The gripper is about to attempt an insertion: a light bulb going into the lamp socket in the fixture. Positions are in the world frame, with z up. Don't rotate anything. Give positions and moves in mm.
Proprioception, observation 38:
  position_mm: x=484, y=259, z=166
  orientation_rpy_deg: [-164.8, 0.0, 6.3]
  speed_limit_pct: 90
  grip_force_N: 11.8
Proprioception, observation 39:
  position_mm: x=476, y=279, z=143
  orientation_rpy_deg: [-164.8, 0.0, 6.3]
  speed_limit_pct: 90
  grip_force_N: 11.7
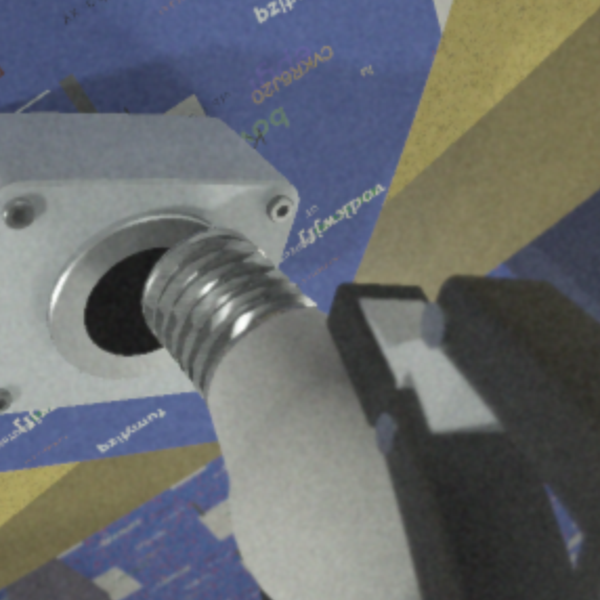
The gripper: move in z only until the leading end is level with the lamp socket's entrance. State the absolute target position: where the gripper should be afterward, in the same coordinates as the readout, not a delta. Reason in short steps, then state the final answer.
Now at x=476, y=279, z=143
Move by x=0, y=0, z=-4
x: 476 + 0 = 476
y: 279 + 0 = 279
z: 143 - 4 = 139
=> x=476, y=279, z=139
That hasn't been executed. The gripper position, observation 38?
x=484, y=259, z=166
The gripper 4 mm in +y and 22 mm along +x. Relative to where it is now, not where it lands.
x=22, y=4, z=0
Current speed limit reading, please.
90%
